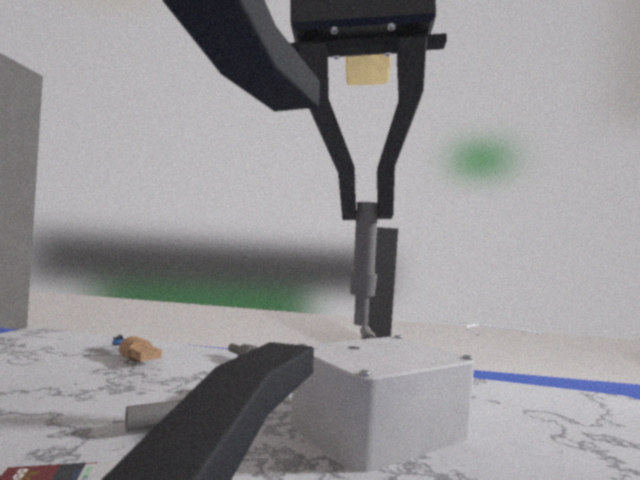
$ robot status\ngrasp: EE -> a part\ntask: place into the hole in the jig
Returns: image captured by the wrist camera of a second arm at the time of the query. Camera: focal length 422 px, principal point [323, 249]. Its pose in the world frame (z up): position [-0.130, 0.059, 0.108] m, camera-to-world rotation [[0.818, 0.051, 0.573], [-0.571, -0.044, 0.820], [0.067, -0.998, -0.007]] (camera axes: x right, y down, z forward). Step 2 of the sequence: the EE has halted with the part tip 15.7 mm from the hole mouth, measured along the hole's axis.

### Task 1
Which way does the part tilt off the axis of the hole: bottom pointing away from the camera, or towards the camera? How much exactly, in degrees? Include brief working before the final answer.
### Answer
If it were straight, the part would be seen about 80° from end-on
It's seen about 79° from end-on
Its top leans 80 - 79 = 1° towards the camera, so its bottom points away from the camera
Answer: away, 1 degree

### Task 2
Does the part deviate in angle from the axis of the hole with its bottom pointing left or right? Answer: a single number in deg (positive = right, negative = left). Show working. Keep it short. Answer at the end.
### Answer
Bottom at [360, 324]
50 mm back along its center line: [365, 242]
If it were straight, that would be at [366, 242]
The difference has a component of 0.9 px left
At about 1.66 px/mm, that's 0.9 / 1.66 = 0.5 mm
Its top leans asin(0.5 / 50) = 1° that way, so its bottom points right
Answer: 1

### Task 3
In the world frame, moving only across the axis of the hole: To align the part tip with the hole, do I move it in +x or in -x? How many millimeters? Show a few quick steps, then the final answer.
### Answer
Move right ≈ -4.0 mm, along [0.76, -0.65, 0.00]
Move away from the camera ≈ 5.7 mm, along [0.65, 0.76, 0.00]
x: -4.0 × 0.76 + 5.7 × 0.65 = 0.7 mm
Answer: +x, 0.7 mm

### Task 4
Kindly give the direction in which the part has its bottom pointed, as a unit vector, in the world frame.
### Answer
[0.02, 0.00, -1.00]

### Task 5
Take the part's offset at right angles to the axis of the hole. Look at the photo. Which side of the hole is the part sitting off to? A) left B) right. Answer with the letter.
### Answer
B

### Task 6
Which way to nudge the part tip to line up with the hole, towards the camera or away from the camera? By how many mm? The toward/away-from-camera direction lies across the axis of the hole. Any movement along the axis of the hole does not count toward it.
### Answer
Hard to tell from this view: somewhere between 4.0 mm away and 16.0 mm away. A closer look or another angle would help.

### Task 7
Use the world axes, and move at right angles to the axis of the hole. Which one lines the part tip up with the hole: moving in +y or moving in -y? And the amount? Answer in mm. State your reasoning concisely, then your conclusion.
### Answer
Move right ≈ -4.0 mm, along [0.76, -0.65, 0.00]
Move away from the camera ≈ 5.7 mm, along [0.65, 0.76, 0.00]
y: -4.0 × -0.65 + 5.7 × 0.76 = 6.9 mm
Answer: +y, 6.9 mm

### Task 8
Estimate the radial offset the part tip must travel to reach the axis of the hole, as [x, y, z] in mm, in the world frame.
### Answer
[0.6, 6.9, 0.0]

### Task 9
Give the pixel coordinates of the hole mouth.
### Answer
[352, 347]

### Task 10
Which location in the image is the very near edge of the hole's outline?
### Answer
[352, 349]

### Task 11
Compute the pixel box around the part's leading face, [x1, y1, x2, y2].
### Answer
[353, 323, 367, 326]

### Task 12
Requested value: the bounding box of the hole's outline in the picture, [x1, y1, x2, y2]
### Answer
[344, 345, 360, 349]

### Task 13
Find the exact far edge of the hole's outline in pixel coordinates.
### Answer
[352, 345]

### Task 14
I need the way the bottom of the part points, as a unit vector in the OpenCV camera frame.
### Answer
[-0.06, 1.00, 0.02]

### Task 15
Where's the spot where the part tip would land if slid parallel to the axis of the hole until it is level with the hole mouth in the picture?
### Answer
[358, 350]

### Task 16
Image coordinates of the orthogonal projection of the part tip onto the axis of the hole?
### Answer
[354, 322]

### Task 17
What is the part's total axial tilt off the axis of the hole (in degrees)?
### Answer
1 degree
